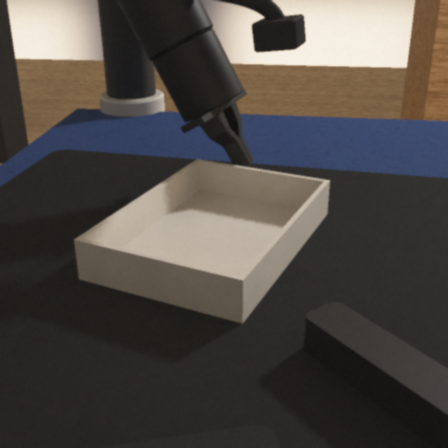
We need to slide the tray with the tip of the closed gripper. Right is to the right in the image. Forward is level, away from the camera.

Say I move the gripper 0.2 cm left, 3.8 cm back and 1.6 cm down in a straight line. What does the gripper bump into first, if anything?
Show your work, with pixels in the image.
Path of the gripper's tip: (245, 165) to (243, 196)
Height above the table: 2.7 cm to 1.1 cm
After 0.9 cm, a finger hits the tray at (229, 164).
Answer: The tray
